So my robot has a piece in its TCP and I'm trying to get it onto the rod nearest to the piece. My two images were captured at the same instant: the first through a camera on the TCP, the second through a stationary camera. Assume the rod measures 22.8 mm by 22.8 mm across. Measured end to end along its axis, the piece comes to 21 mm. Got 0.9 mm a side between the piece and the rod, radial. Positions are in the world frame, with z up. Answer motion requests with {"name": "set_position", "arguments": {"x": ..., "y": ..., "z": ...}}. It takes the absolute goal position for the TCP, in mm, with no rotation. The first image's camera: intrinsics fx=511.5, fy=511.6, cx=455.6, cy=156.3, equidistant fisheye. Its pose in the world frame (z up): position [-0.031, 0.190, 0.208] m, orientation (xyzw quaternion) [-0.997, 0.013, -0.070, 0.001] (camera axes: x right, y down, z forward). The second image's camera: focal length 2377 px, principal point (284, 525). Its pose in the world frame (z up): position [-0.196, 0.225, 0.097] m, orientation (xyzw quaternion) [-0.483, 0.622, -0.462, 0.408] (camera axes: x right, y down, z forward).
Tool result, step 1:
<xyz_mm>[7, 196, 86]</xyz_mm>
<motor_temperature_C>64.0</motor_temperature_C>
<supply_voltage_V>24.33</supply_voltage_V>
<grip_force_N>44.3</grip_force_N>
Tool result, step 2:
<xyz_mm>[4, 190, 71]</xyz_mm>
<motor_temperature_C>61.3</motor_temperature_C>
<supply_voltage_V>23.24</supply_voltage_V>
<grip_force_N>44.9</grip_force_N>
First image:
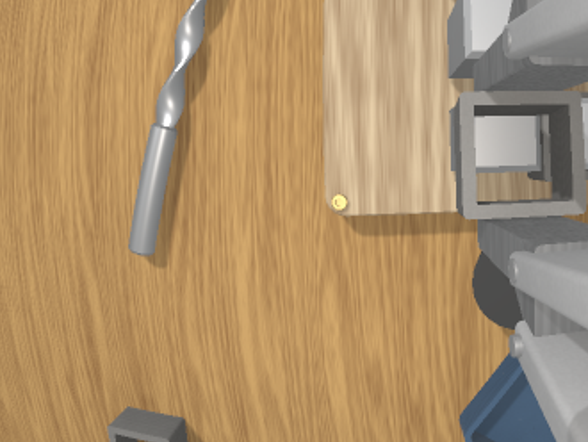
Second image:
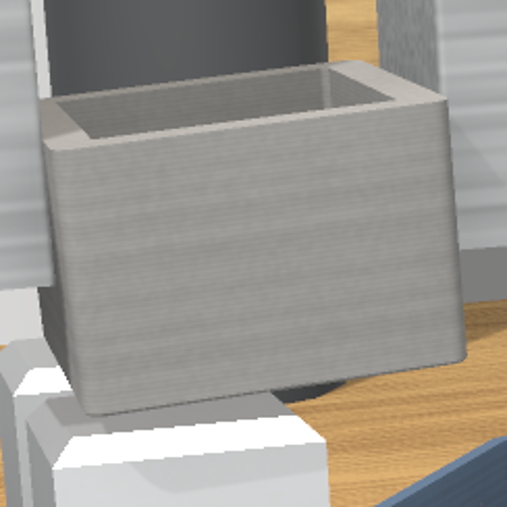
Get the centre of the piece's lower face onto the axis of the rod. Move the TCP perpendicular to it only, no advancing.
{"name": "set_position", "arguments": {"x": 4, "y": 197, "z": 71}}

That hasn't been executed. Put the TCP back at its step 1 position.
{"name": "set_position", "arguments": {"x": 7, "y": 196, "z": 86}}

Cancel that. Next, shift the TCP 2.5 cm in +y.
{"name": "set_position", "arguments": {"x": 4, "y": 215, "z": 71}}

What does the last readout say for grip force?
44.9 N
